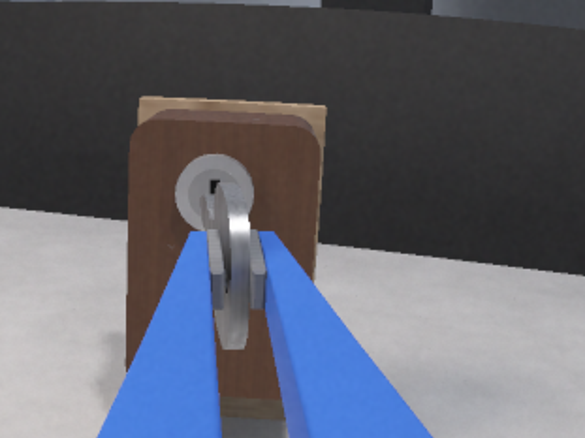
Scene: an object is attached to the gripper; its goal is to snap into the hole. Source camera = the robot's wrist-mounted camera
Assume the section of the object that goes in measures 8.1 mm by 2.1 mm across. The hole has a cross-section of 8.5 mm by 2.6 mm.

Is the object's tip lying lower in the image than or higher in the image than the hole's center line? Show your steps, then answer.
Tip at [205, 200], hole at [214, 195]
Gap along the axis ≈ 38.8 mm
Pushed straight in, it lands at [217, 173]
Its miss has a component of 21.9 px toward the top of the picture
Scale that way ≈ 3.7 px/mm
Offset = 21.9 / 3.7 = 5.9 mm
Answer: Higher
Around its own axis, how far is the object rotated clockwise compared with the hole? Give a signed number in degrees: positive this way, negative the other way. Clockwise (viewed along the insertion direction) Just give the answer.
-2
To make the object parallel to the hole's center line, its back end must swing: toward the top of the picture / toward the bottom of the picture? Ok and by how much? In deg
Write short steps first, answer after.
Tip at [205, 200]
50 mm back along its center line: [234, 278]
If it were straight, that would be at [181, 258]
The difference has a component of 20.7 px toward the bottom of the picture
At about 5.79 px/mm, that's 20.7 / 5.79 = 3.6 mm
Its back end leans asin(3.6 / 50) = 4° that way, so its tip points toward the top of the picture
Answer: Up, 4°
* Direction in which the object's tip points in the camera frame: [-0.07, -0.32, 0.94]
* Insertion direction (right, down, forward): [0.10, -0.26, 0.96]
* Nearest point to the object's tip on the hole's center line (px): [202, 226]
